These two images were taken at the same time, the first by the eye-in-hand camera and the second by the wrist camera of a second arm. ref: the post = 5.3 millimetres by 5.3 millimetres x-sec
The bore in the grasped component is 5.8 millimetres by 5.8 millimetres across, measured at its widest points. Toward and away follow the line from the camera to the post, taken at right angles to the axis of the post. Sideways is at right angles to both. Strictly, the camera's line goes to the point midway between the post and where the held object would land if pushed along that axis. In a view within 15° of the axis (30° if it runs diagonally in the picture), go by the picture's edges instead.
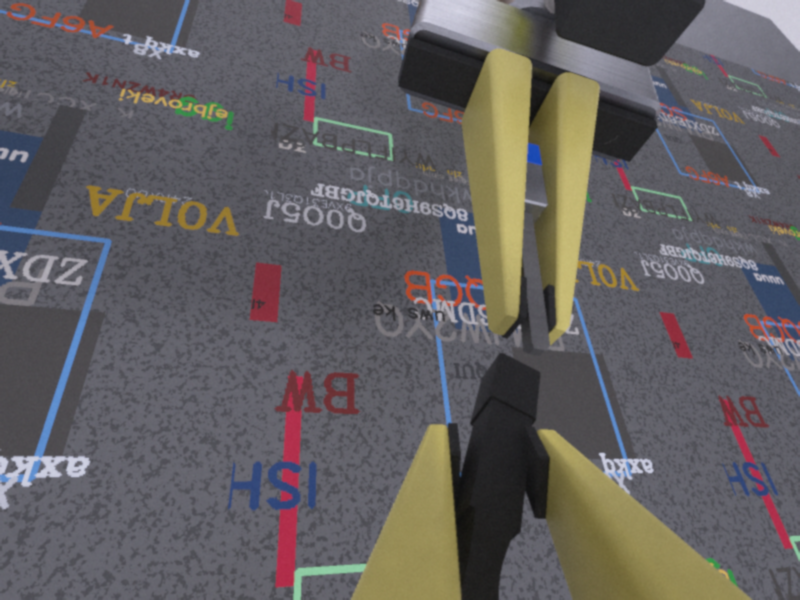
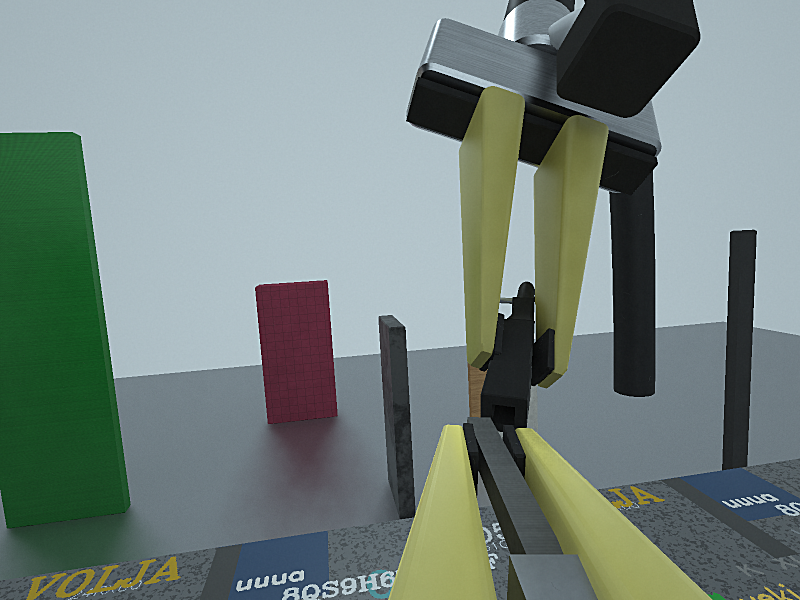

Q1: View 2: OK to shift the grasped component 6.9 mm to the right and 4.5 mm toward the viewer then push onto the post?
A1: Not yet. That move goes the wrong way. Tilt the grasped component's back end 25.3 degrees to the left and 5.8 degrees away from the viewer, pivoting on its leading end. Roll it 2.9 degrees anticlockwise, as seen from its back end. Move the grasped component 6.9 mm to the left and 4.5 mm toward the viewer. Then slide it straight on.
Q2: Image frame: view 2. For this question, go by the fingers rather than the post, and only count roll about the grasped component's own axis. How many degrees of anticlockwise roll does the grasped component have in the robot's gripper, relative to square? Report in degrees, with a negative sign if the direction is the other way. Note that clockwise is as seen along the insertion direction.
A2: -21.9
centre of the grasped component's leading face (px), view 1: [510, 376]
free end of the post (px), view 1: [536, 352]
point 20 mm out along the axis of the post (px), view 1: [545, 422]
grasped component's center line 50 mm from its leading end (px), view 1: [477, 560]
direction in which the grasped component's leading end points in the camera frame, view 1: [0.31, -0.51, 0.80]
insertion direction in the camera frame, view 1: [0.07, -0.82, 0.57]
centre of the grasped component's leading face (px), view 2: [503, 414]
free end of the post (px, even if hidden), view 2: [477, 426]
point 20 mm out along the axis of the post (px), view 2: [463, 397]
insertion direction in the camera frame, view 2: [0.02, 0.15, -0.99]
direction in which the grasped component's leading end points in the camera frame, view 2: [-0.31, 0.42, -0.86]
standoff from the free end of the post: 8.4 mm
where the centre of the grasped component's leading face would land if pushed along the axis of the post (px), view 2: [511, 428]
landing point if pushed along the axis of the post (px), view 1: [508, 347]
